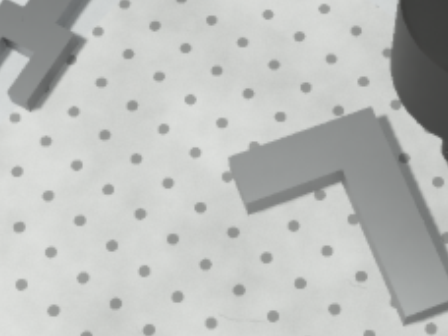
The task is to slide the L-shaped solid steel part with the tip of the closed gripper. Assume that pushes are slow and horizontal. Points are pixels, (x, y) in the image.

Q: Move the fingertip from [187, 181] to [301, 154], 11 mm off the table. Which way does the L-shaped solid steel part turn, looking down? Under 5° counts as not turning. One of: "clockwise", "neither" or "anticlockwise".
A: clockwise
